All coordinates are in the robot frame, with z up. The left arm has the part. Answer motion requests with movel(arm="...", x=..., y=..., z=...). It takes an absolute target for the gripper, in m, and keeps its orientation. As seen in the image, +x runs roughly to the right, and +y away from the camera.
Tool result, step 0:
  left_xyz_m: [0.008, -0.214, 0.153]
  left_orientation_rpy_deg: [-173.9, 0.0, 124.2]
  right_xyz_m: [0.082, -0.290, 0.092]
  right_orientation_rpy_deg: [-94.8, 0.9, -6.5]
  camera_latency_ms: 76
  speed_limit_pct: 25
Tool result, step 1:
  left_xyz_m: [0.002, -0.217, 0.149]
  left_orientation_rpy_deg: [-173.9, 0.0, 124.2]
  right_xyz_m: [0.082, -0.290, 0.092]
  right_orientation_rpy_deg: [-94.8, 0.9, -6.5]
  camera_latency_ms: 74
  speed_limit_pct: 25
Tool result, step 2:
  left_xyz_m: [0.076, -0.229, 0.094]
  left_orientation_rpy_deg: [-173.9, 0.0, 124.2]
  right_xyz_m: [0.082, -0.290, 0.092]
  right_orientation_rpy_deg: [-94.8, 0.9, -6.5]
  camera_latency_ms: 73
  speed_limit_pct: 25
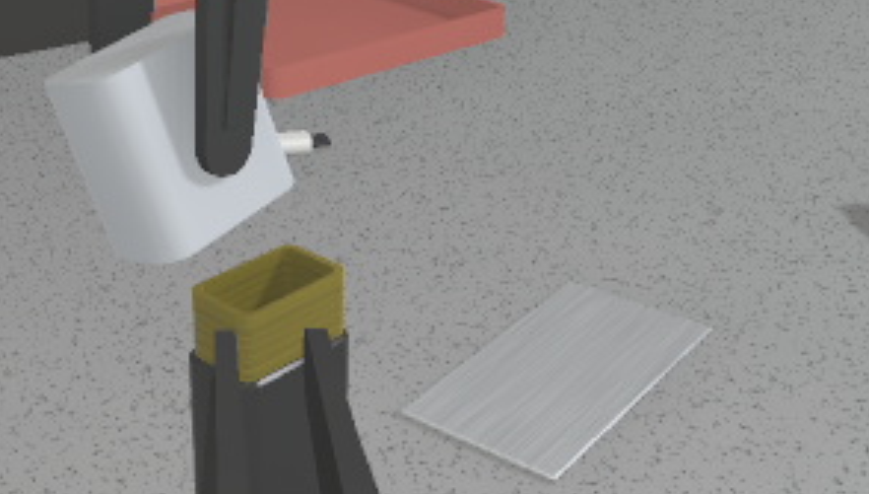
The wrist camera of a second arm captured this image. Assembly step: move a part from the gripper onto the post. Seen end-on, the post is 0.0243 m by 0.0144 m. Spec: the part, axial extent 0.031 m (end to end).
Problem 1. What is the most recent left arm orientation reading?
[-173.9, 0.0, 124.2]
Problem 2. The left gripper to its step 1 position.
movel(arm="left", x=0.002, y=-0.217, z=0.149)
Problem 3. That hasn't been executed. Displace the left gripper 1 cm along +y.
movel(arm="left", x=0.076, y=-0.219, z=0.094)
